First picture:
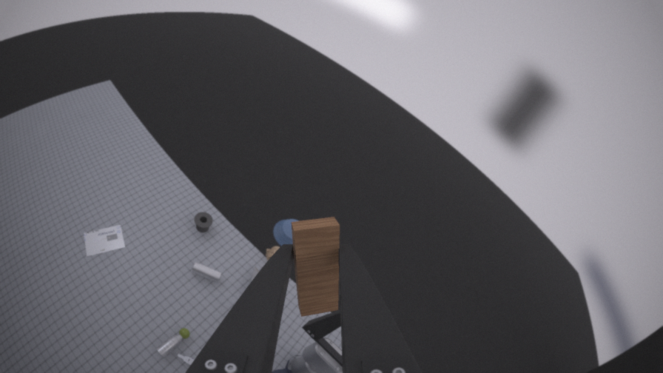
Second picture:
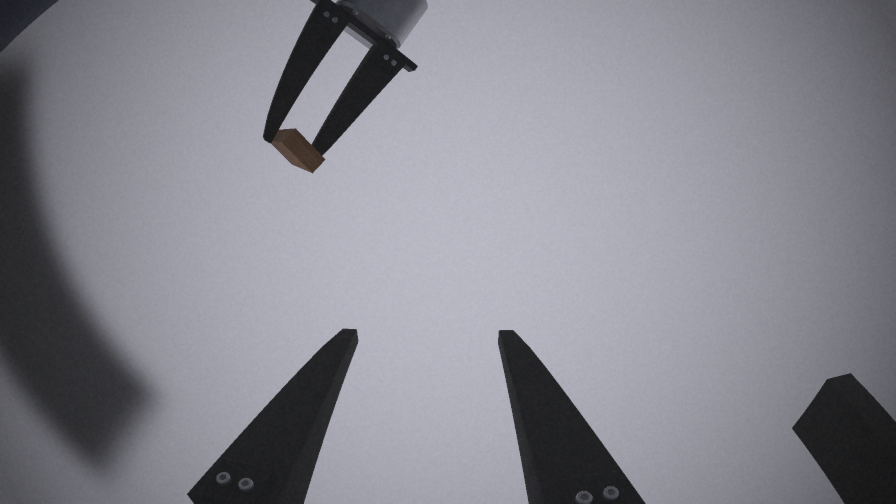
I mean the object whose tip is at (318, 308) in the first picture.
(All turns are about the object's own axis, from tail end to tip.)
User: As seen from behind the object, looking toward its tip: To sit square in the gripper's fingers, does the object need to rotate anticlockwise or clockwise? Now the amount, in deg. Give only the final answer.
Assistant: 16° clockwise
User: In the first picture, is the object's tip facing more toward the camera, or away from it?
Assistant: away
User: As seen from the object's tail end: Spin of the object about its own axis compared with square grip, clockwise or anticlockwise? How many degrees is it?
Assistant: 16° anticlockwise
